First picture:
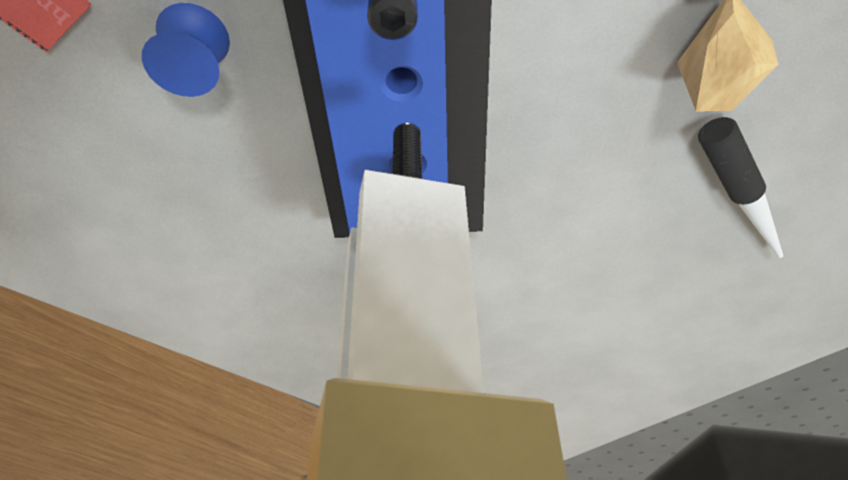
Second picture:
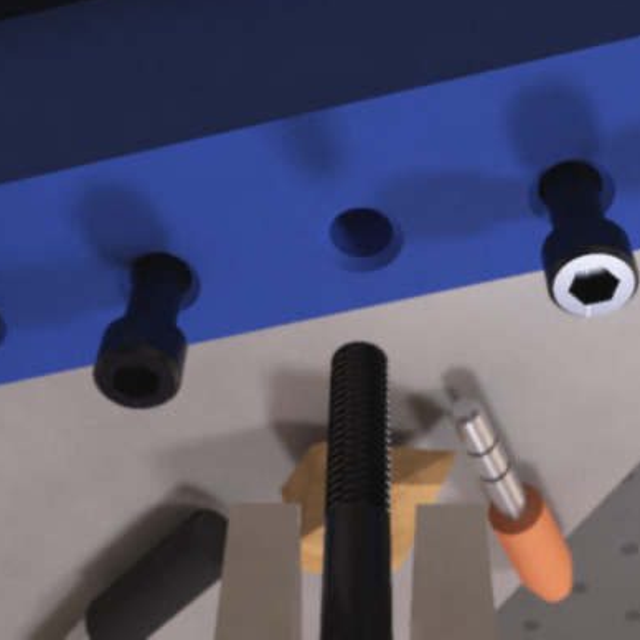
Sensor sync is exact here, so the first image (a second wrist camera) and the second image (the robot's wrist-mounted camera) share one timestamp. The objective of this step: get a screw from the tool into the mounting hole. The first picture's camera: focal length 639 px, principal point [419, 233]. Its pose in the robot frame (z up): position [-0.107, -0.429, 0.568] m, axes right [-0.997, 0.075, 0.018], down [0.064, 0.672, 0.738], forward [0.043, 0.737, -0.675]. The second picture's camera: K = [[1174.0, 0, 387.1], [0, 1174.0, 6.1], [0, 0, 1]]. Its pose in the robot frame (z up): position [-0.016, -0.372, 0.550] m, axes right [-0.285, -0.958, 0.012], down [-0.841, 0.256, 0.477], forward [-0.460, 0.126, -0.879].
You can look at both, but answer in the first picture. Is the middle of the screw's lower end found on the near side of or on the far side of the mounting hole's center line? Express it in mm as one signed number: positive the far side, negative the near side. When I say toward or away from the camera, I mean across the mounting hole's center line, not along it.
0.3
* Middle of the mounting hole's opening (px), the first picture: [401, 83]
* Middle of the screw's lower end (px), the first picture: [407, 133]
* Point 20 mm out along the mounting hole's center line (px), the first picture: [401, 140]
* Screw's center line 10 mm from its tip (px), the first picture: [407, 165]
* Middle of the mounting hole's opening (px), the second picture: [361, 239]
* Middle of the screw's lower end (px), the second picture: [359, 361]
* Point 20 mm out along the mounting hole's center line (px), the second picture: [359, 372]
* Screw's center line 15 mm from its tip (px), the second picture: [358, 485]
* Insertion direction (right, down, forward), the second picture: [-0.01, -0.48, 0.88]
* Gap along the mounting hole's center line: 17.4 mm
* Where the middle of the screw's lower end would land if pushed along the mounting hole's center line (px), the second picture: [361, 247]
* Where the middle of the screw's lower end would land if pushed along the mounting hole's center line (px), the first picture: [406, 84]
